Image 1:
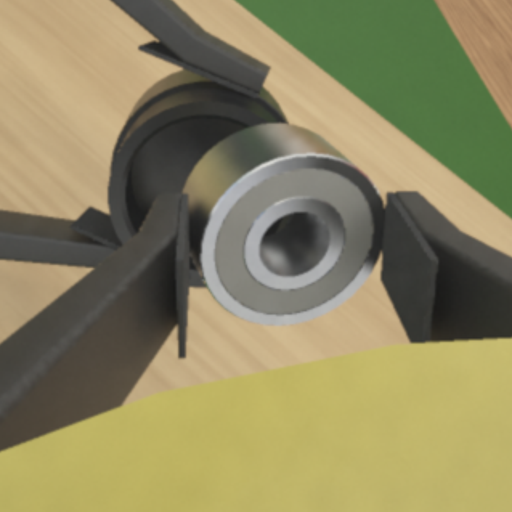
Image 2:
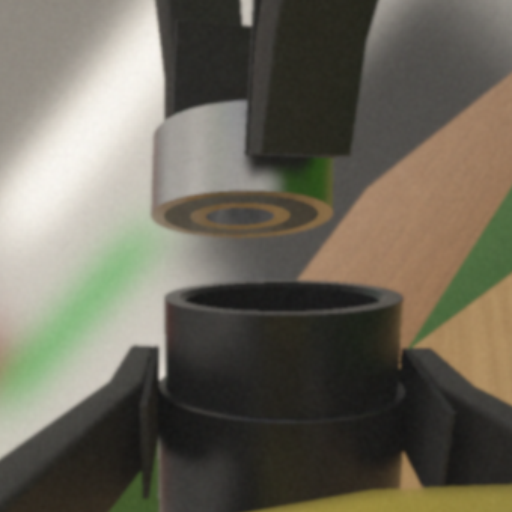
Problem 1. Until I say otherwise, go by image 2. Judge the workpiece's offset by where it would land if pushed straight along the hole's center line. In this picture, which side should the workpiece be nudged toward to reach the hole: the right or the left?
It should be nudged toward the right.
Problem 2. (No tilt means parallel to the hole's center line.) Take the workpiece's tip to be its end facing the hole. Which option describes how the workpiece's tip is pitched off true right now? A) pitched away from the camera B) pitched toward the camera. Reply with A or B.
B
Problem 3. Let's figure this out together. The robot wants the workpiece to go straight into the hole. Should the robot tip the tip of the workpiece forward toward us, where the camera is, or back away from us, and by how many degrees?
Back away from us, 17 degrees.
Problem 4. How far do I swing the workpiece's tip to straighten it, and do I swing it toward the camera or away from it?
17°, away from the camera
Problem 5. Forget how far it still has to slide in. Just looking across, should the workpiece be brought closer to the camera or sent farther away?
closer
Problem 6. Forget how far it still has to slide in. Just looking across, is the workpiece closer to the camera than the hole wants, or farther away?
farther away
